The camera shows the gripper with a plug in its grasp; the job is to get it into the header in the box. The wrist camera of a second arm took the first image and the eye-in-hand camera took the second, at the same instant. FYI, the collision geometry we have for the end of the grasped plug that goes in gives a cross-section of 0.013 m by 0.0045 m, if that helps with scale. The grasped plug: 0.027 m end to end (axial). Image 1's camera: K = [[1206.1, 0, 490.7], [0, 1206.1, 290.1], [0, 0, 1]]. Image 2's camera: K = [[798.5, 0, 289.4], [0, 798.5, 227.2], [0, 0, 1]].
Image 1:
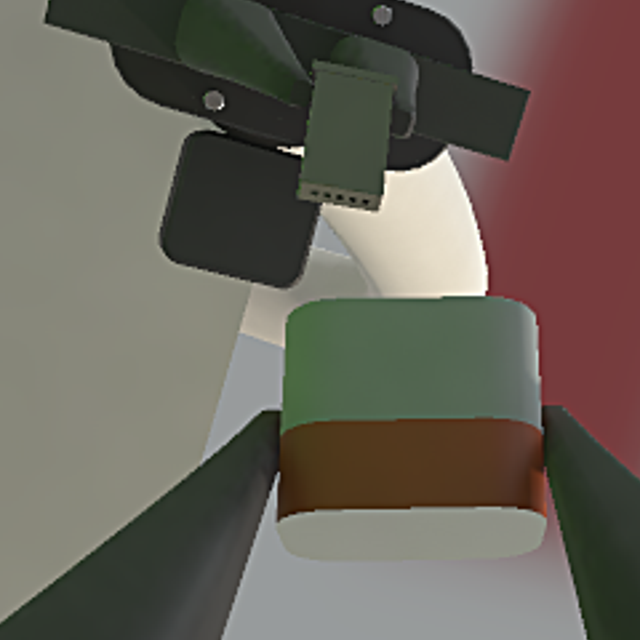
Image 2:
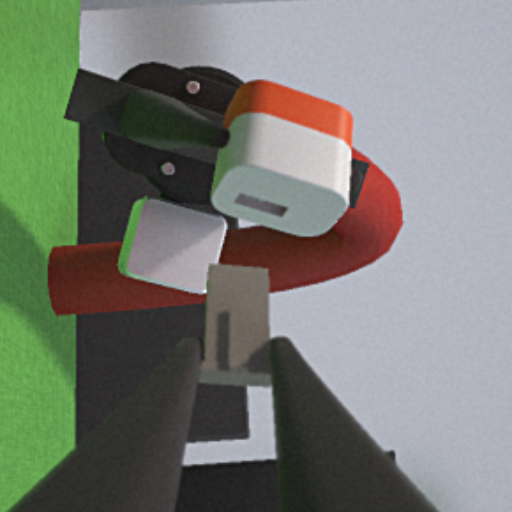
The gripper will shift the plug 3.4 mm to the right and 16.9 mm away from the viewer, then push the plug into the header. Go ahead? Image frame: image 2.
Not yet. Swing the plug's tail end 6° to the left and 10° away from the viewer, pivoting on its leading end. Twist it 12° clockwise, as seen from its tail end. Then make that move, and slide it straight in.
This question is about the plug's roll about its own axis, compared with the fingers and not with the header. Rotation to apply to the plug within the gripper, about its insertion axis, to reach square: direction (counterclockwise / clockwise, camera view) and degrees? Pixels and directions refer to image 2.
counterclockwise, 8°
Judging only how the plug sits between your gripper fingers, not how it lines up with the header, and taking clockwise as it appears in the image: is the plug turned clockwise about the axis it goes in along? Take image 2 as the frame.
Yes
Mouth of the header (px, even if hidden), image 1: [384, 326]
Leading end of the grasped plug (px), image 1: [340, 197]
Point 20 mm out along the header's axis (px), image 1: [385, 198]
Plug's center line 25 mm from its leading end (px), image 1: [353, 87]
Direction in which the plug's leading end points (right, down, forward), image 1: [-0.01, 0.79, -0.61]
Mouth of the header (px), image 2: [261, 205]
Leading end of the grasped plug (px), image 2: [237, 271]
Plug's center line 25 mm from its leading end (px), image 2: [236, 369]
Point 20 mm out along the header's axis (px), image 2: [252, 272]
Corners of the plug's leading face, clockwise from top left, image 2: [209, 262], [268, 267], [265, 280], [207, 275]
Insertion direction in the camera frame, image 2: [0.09, -0.84, 0.54]
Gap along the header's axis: 29.5 mm
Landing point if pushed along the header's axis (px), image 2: [252, 164]
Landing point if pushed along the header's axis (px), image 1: [334, 371]
